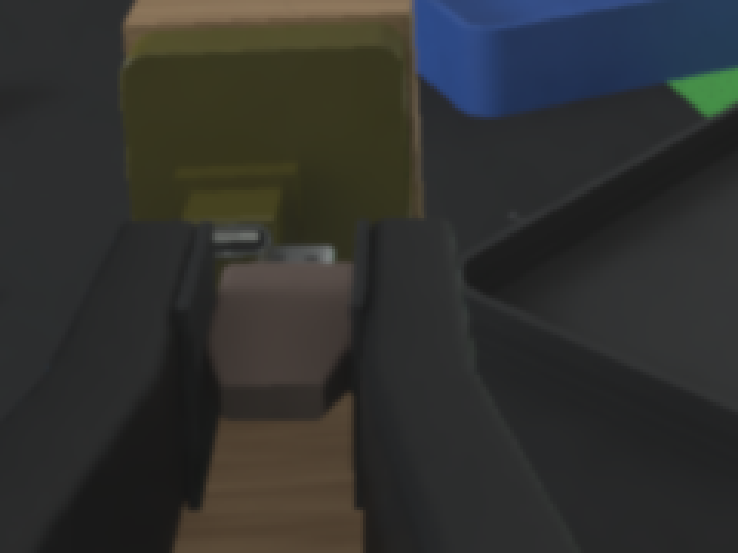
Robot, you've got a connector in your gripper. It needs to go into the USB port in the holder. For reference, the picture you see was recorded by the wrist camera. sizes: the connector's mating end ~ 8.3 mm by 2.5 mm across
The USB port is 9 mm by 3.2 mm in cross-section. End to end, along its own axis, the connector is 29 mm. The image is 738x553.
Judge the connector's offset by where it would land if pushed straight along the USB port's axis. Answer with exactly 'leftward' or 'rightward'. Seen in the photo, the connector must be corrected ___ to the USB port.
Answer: leftward
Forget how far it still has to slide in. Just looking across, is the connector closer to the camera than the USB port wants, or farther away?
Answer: closer
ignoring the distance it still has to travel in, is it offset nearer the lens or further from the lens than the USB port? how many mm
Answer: nearer the lens, 8.5 mm
